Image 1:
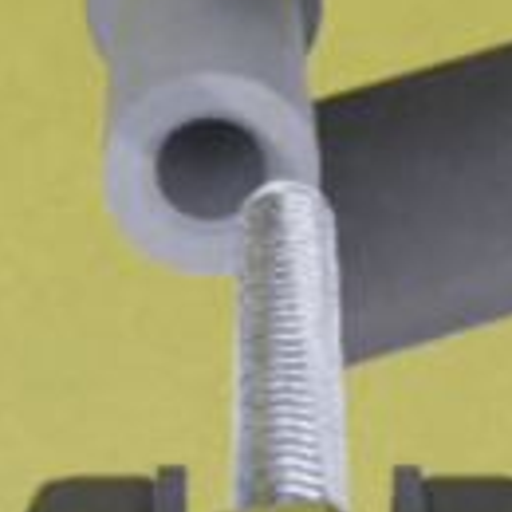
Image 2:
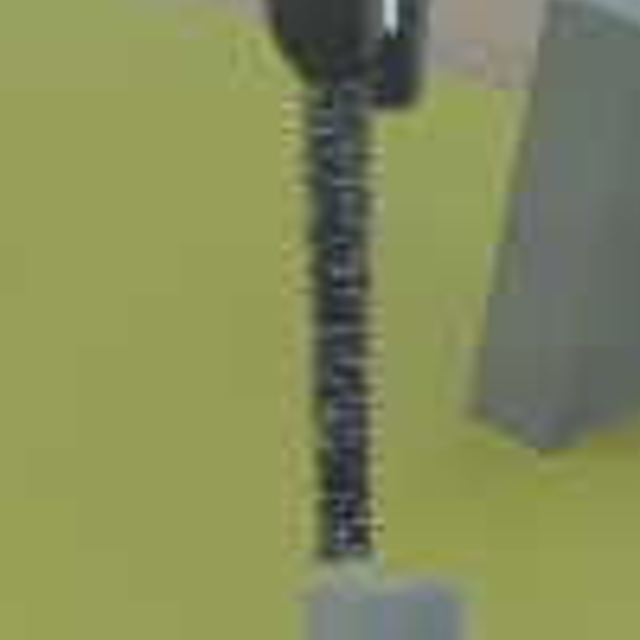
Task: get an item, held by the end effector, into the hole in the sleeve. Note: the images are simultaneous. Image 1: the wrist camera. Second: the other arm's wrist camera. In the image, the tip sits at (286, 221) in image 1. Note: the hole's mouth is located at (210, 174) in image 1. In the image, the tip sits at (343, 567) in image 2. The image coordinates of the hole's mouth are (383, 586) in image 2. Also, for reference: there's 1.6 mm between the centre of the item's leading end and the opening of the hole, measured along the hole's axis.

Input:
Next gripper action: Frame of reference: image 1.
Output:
Tilt the item's tail end 2 degrees to the right, pivoting on its tip. Shift the item 3.7 mm to the left and 2.2 mm toward the viewer. Then push it straight in.
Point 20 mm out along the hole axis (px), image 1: (218, 352)
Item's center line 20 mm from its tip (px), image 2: (338, 260)
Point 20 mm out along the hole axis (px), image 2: (383, 287)
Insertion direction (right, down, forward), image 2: [0.00, 0.99, 0.17]
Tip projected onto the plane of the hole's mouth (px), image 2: (343, 591)
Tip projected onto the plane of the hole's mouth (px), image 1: (285, 208)
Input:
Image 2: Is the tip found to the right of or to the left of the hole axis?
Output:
Left
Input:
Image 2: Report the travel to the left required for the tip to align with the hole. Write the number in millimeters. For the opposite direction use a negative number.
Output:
-2.7
